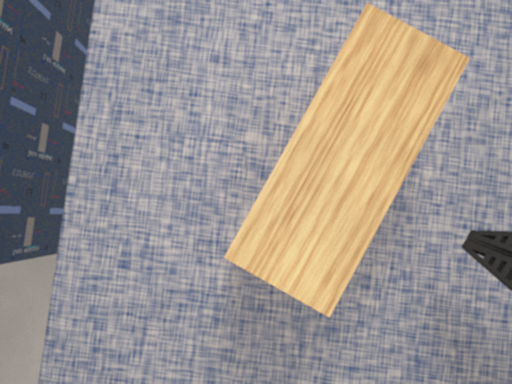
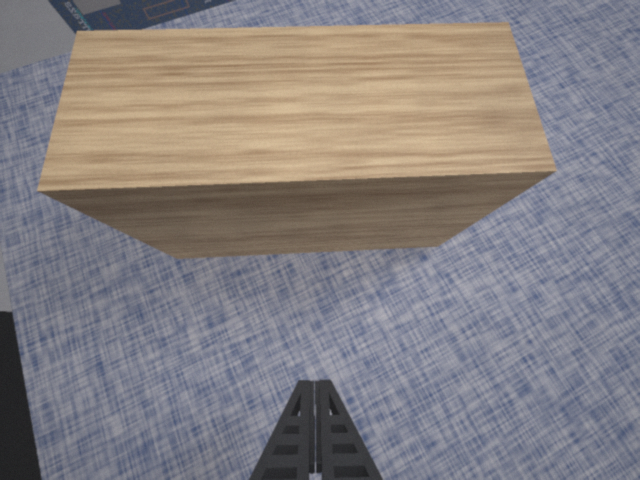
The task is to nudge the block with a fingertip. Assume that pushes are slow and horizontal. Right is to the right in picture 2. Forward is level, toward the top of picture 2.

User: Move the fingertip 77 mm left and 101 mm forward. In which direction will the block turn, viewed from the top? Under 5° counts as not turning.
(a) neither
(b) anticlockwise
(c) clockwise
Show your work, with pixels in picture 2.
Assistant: The push goes from [314, 384] to [148, 143].
In picture 2, it goes mostly up.
The center of mass is at [305, 167].
The push's line passes left of the center of mass.
Pushing up, left of the center of mass, turns it clockwise.
Answer: c
